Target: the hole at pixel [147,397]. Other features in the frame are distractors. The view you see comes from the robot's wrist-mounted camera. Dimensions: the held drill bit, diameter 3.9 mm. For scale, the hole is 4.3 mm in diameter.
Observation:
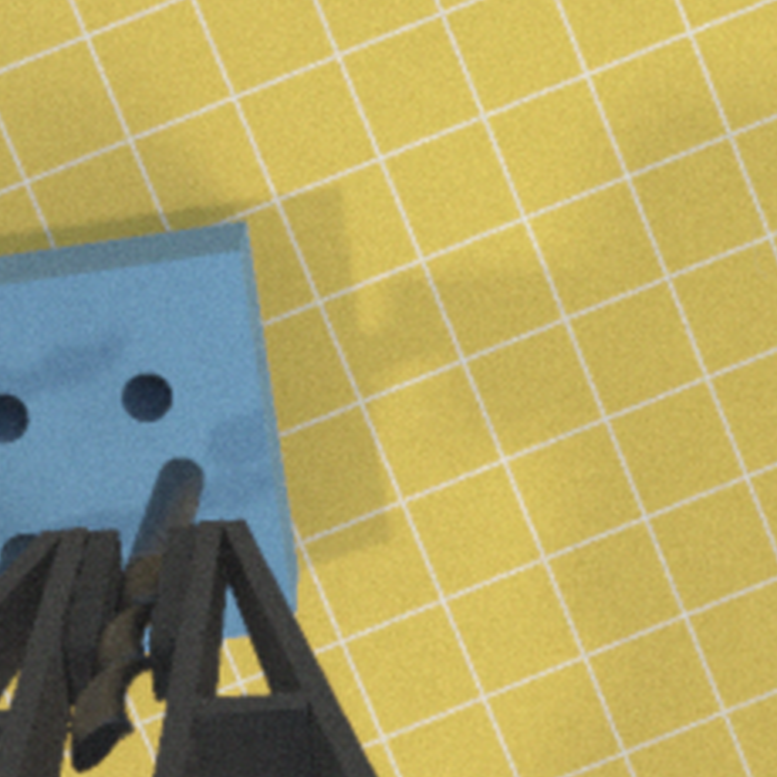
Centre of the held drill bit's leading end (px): (181, 478)
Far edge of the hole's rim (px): (140, 421)
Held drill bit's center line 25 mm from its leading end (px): (146, 588)
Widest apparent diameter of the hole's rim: 52 px
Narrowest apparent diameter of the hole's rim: 50 px
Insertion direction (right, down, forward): [-0.05, -0.09, 0.99]
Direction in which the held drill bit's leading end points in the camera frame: [-0.02, -0.12, 0.99]
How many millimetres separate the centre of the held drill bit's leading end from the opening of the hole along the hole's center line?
Hard to tell from nearly end-on: about 0 to 19 mm. A look from the side would settle it.
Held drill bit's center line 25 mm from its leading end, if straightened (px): (155, 579)
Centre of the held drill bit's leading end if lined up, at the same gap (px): (140, 416)
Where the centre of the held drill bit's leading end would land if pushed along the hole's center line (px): (186, 458)
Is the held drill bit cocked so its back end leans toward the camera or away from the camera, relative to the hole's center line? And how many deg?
2° away
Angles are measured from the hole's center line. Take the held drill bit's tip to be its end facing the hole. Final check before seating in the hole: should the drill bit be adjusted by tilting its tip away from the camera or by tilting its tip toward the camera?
It should be adjusted by tilting its tip 2° away from the camera.
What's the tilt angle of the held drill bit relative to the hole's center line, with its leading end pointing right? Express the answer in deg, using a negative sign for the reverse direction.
1
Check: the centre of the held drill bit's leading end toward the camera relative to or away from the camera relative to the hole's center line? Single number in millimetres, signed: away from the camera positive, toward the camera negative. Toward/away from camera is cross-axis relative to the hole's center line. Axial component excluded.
4.0
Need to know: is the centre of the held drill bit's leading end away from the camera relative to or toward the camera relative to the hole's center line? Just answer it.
Away
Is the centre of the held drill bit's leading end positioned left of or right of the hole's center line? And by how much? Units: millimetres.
4.7 mm right
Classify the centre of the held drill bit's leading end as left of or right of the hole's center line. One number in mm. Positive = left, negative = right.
-4.7
